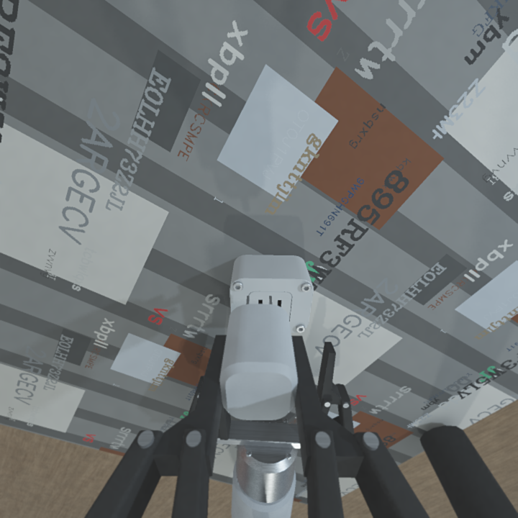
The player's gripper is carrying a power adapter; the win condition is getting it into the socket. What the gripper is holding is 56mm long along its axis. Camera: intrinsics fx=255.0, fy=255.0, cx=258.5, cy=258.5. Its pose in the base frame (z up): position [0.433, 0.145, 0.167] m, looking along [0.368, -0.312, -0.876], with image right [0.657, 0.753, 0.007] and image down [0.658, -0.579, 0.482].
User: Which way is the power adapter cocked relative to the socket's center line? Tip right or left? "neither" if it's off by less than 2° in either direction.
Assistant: neither
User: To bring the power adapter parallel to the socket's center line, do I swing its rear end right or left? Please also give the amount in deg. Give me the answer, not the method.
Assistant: Right, 1°
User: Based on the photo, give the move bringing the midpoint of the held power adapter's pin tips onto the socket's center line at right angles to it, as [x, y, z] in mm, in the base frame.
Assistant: [17.8, -6.0, 0.0]
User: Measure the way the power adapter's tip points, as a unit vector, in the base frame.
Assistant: [0.01, 0.01, -1.00]
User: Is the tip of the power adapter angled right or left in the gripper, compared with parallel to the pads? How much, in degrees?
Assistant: 0°
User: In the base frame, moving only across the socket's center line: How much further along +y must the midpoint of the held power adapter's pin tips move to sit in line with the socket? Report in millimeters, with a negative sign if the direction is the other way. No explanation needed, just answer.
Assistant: -6.0
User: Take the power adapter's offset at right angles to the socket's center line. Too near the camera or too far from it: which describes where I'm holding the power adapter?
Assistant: Too near the camera.
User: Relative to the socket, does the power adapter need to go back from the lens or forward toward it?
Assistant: Back from the lens, 17.6 mm.
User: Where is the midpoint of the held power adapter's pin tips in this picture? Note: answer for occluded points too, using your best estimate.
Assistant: (259, 306)
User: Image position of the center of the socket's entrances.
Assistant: (269, 310)
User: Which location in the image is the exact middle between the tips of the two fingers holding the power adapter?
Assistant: (258, 345)
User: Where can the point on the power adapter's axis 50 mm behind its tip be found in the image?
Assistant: (258, 384)
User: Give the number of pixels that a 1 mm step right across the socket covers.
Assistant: 1.5
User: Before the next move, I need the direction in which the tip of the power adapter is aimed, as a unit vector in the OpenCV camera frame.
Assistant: [0.01, -0.48, 0.88]
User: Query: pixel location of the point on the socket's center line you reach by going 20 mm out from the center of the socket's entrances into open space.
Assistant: (270, 331)
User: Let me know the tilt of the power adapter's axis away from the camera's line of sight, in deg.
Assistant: 39°
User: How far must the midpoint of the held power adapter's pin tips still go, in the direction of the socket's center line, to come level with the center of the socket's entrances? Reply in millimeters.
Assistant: 17.2 mm
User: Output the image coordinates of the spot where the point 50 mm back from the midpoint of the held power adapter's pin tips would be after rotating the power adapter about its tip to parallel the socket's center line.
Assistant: (260, 384)
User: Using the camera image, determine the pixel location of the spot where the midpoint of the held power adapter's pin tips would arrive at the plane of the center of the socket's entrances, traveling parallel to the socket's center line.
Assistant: (258, 289)
